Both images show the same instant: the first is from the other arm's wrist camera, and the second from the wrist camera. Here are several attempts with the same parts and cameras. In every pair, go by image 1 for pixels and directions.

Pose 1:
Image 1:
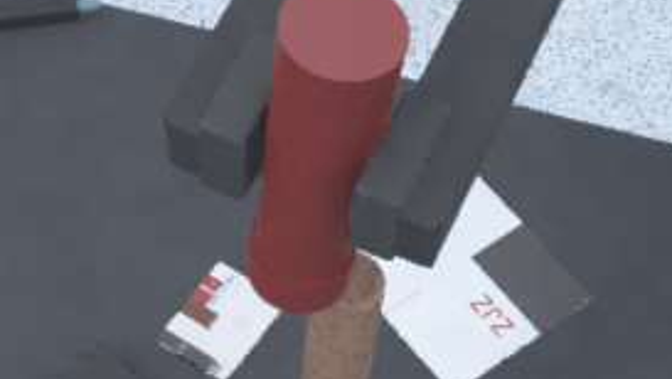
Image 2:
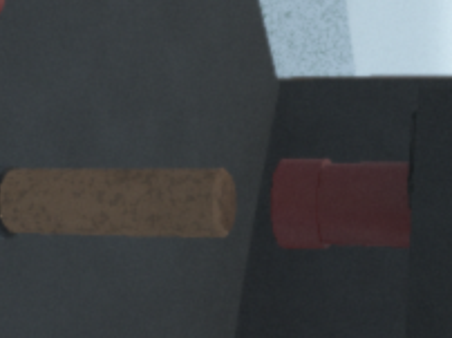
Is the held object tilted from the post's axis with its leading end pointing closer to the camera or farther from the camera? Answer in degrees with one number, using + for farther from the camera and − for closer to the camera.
-2
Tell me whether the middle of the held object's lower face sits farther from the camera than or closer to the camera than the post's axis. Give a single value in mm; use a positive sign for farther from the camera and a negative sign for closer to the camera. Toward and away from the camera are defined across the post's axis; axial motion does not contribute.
-4.4
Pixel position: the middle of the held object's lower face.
[298, 269]
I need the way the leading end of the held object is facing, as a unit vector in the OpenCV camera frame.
[-0.09, 0.46, 0.88]
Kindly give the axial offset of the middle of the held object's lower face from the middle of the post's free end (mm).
8.7 mm

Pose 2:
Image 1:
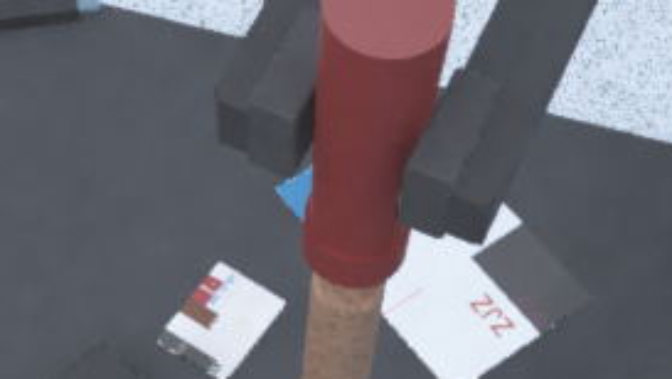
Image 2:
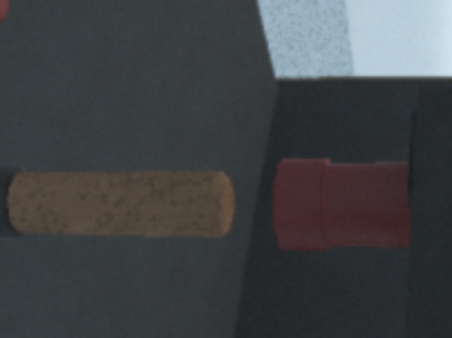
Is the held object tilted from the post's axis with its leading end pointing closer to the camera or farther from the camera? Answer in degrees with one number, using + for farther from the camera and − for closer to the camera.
0
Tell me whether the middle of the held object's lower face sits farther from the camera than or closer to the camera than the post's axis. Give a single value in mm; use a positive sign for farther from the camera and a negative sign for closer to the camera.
0.0
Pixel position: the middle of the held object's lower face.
[354, 243]
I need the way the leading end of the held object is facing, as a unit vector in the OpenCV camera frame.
[-0.03, 0.44, 0.90]
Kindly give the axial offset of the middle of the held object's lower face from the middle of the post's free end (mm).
11.9 mm

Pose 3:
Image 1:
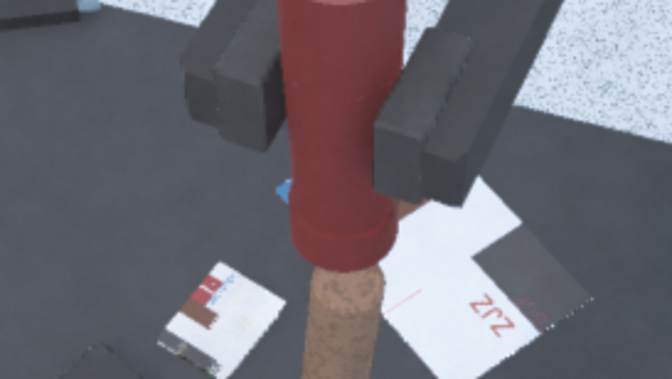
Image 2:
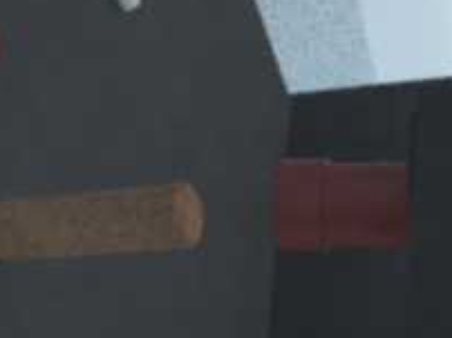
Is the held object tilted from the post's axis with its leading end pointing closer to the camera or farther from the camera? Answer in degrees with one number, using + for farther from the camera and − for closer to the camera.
-3
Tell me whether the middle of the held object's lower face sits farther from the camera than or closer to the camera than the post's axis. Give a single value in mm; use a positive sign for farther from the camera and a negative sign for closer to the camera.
-1.5
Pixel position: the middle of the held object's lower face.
[344, 228]
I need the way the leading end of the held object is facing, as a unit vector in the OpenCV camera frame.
[0.05, 0.50, 0.87]
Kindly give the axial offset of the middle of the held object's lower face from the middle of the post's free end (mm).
18.7 mm

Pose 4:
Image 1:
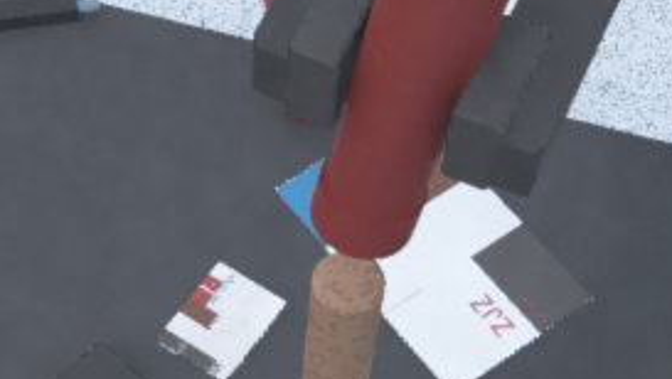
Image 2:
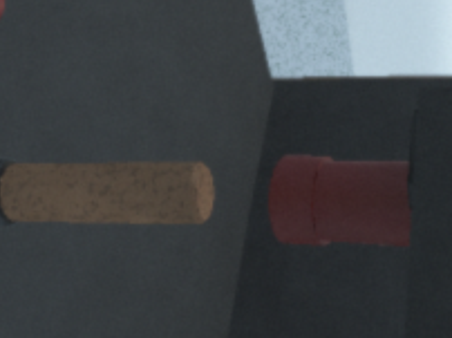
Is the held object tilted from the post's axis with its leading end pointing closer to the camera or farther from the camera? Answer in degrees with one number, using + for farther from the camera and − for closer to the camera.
-6
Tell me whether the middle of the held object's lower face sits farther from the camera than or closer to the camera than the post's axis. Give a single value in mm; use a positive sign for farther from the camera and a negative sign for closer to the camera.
1.7
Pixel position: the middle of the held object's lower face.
[361, 217]
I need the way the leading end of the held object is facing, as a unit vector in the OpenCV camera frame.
[-0.17, 0.51, 0.84]
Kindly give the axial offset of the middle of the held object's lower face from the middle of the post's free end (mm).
18.0 mm

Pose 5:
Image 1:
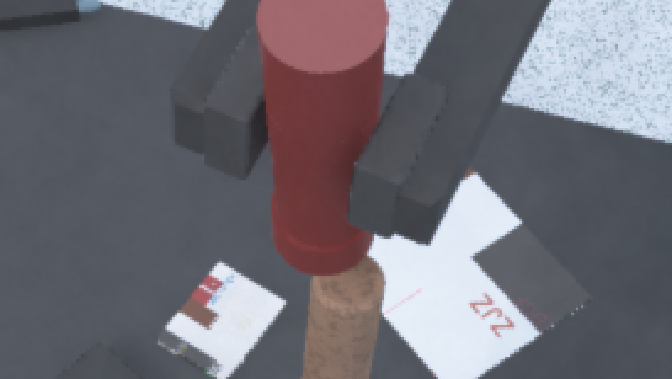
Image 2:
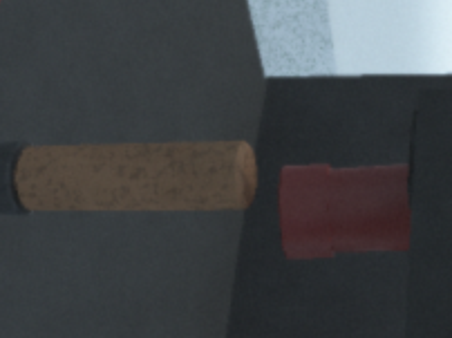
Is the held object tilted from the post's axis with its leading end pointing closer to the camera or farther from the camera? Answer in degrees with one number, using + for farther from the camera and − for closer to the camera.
4
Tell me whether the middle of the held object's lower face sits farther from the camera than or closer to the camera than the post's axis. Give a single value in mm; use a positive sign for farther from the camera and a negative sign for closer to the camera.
5.3
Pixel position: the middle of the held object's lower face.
[323, 230]
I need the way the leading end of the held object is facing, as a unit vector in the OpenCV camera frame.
[0.03, 0.38, 0.92]
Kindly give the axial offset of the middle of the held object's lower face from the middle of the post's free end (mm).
6.5 mm
